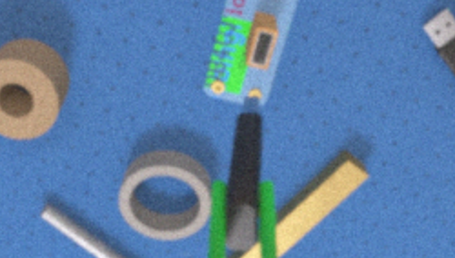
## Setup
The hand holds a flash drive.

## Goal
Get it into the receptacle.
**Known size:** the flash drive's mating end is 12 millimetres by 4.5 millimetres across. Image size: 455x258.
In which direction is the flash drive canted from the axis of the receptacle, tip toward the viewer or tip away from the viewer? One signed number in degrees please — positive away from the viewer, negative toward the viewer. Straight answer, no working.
-1
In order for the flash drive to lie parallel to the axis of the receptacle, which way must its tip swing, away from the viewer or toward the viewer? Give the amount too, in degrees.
away, 1°
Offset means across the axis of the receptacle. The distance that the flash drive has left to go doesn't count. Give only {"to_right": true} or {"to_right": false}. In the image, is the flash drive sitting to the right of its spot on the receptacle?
{"to_right": false}
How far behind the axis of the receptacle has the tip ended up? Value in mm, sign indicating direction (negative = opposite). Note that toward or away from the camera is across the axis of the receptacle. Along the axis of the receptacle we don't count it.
2
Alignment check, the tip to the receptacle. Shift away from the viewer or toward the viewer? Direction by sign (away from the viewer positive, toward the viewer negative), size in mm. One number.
-2
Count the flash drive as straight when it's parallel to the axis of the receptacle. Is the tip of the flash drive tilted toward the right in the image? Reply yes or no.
yes
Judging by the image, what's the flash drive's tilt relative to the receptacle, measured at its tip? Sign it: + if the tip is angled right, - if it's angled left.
5°
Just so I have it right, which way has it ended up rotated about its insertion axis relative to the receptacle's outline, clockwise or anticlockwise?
Anticlockwise
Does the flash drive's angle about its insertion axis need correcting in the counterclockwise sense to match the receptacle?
No.
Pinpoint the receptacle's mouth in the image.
[262, 48]
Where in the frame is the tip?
[251, 113]
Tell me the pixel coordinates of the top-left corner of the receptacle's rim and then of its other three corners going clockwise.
[260, 31], [273, 34], [264, 65], [251, 62]
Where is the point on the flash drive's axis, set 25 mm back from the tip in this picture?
[247, 160]
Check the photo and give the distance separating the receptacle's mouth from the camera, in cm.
23.0 cm
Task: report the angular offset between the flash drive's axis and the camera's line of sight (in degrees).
31°
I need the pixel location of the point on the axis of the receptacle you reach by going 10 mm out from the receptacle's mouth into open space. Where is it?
[263, 59]
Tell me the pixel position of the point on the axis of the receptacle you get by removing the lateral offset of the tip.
[269, 107]
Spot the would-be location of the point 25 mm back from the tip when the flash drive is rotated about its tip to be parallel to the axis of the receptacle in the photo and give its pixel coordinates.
[255, 158]
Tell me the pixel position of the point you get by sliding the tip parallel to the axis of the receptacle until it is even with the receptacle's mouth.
[247, 54]
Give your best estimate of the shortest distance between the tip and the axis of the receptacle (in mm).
6 mm
